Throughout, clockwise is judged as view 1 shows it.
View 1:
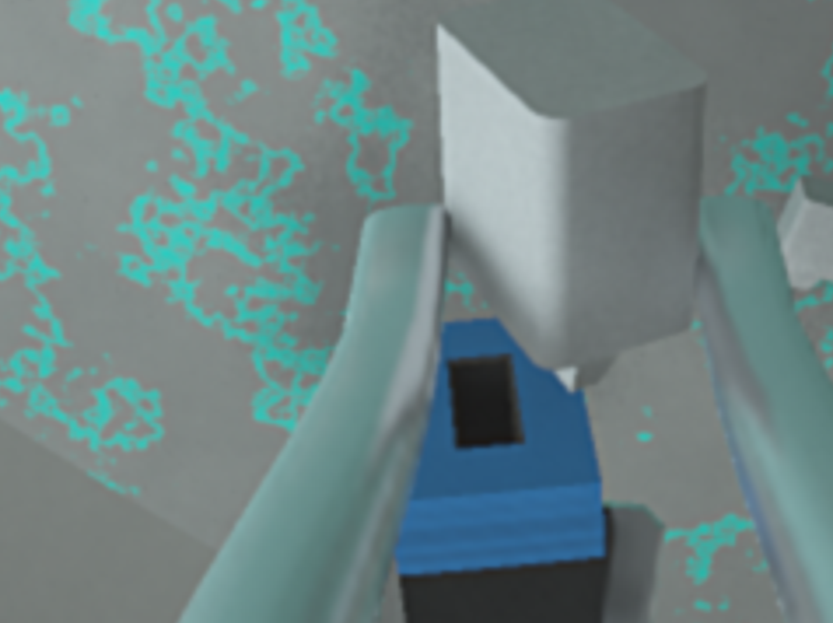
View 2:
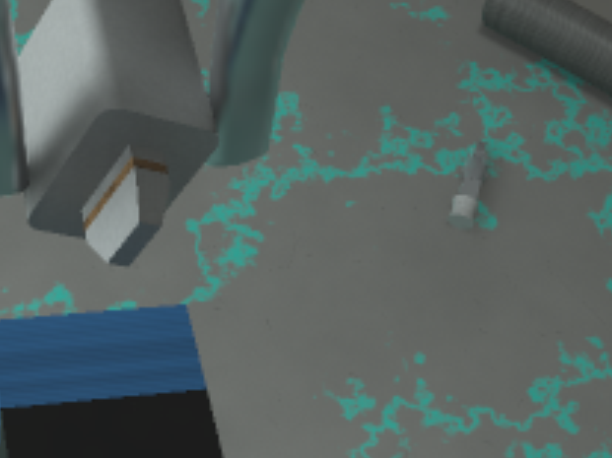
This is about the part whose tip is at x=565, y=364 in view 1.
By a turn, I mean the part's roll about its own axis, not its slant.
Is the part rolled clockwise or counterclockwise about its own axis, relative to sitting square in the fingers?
Counterclockwise
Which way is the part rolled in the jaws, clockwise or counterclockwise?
Counterclockwise
